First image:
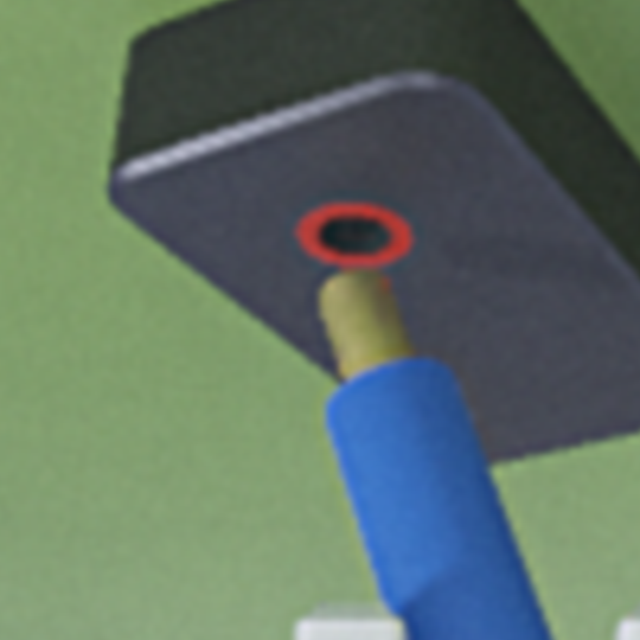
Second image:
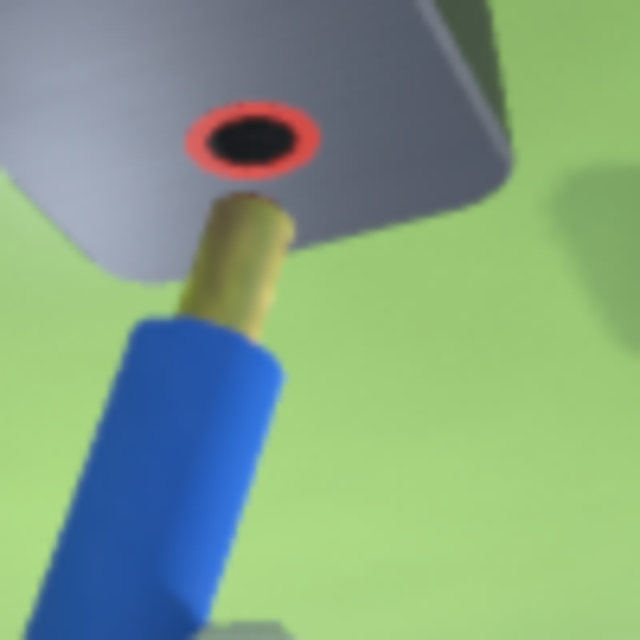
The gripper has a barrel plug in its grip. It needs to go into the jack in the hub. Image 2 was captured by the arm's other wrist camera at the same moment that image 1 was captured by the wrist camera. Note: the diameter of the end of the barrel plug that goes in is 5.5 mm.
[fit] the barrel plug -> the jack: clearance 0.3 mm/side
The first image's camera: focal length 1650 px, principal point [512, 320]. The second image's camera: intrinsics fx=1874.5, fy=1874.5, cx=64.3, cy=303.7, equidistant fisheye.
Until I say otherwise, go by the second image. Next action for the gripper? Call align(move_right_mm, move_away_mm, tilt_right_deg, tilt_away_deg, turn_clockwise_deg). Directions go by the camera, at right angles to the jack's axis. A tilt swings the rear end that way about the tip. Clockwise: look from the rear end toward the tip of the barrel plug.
align(0.1, -0.6, 19, -2, 0)
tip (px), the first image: [351, 283]
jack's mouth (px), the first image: [354, 235]
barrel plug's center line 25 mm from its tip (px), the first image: [448, 566]
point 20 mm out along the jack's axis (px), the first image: [341, 468]
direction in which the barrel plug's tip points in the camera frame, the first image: [-0.32, -0.78, 0.53]
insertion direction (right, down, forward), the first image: [0.00, -0.86, 0.50]
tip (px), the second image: [255, 208]
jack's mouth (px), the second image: [252, 141]
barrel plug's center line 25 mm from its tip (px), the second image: [138, 562]
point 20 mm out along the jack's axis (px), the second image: [269, 416]
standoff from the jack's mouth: 4.8 mm
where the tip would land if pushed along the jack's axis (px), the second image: [251, 146]
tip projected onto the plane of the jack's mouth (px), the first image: [354, 231]
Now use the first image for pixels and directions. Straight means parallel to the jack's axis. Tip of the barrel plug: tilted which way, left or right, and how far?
18° to the left
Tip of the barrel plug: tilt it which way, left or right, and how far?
18° to the right
